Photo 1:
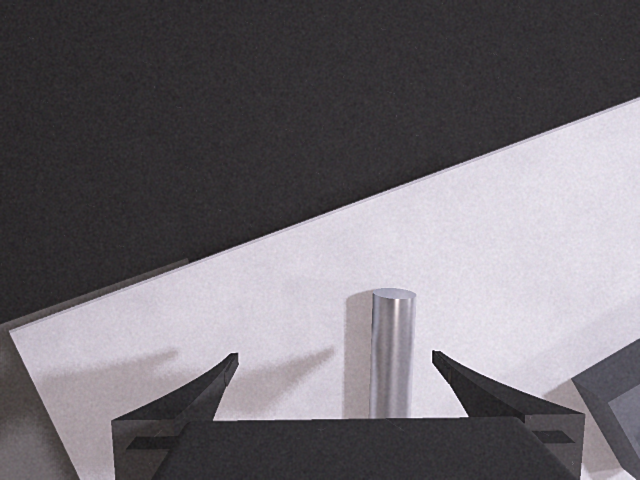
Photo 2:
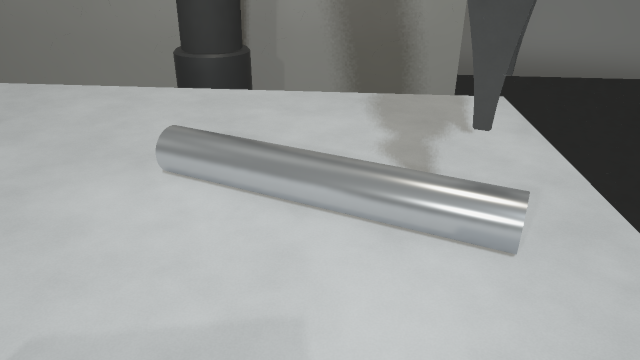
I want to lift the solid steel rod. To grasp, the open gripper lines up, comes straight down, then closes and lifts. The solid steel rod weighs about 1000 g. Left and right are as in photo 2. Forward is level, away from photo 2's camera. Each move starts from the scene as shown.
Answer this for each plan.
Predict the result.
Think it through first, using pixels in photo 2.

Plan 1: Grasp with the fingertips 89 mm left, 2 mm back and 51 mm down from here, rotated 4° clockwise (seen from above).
Open fingertips: (261, 235) and (355, 157)
Their height above the table: 7 mm
Way in: clear.
The fingers overlap it by 22 mm from their tips.
Width at the pads: 28 mm
Once gripped, the pads press on it head-on.
Weight: about 1000 g
Center of mass: (320, 179), 3 mm horizontally from the middle of where it's gripped
The pads can hold that.
Answer: It's held firmly, and lifts cleanly.

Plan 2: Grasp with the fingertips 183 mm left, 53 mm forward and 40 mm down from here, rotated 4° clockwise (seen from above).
Open fingertips: (98, 161) and (221, 112)
Their height above the table: 18 mm
Way in: clear.
Between the pads: nothing. They close 9 mm to the side of it.
Answer: The fingers miss it, and close on air.

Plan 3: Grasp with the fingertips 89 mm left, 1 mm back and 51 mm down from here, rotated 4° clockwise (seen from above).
Open fingertips: (261, 232) and (355, 156)
Their height above the table: 8 mm
Way in: clear.
The fingers overlap it by 21 mm from their tips.
Width at the pads: 28 mm
Once gripped, the pads press on it head-on.
Weight: about 1000 g
Center of mass: (320, 179), 4 mm horizontally from the middle of where it's gripped
The pads can hold that.
Answer: It's held firmly, and lifts cleanly.
